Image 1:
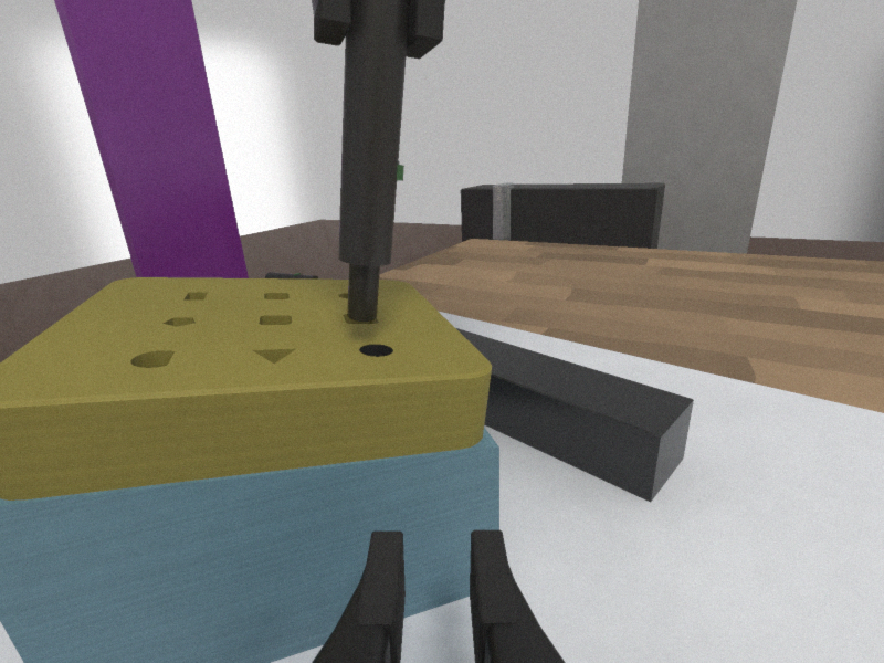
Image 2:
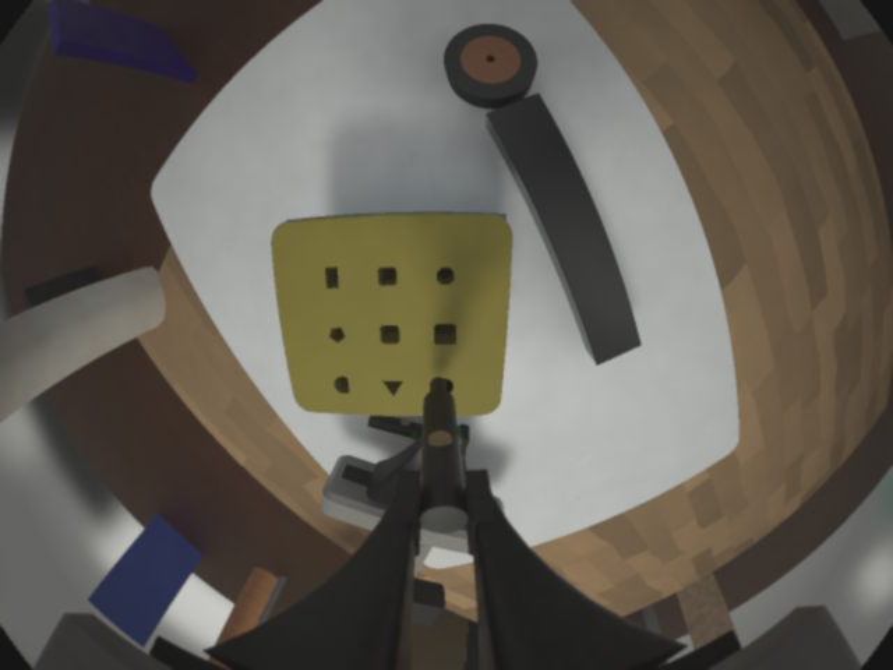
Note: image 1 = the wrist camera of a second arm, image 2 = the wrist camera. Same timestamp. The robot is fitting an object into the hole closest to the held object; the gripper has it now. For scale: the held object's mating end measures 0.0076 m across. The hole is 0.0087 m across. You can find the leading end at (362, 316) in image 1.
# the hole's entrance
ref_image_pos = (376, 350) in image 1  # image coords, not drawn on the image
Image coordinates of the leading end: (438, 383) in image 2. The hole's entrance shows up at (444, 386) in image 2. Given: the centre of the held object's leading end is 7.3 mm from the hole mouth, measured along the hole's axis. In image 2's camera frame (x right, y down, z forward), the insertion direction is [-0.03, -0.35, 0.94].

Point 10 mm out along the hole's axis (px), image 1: (377, 312)
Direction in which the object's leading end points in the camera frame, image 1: [-0.11, 0.93, 0.35]
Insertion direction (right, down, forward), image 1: [-0.08, 0.94, 0.33]
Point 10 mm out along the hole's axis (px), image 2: (445, 397)
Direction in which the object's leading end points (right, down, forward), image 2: [-0.04, -0.38, 0.92]
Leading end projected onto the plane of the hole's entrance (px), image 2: (438, 376)
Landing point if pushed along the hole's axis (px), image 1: (361, 342)

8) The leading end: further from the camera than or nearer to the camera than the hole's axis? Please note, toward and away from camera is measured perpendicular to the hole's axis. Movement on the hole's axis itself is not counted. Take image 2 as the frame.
Nearer

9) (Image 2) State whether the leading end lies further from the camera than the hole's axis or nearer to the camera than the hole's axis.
Nearer

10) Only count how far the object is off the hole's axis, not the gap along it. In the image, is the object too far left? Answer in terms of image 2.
Yes

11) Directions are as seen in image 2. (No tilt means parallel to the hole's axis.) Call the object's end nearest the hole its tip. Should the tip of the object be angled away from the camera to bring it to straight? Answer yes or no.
yes

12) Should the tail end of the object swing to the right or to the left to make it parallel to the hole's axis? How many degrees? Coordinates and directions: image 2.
1 degree left

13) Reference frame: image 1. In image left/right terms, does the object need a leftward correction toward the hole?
No

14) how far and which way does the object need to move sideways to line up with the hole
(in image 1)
3.9 mm right
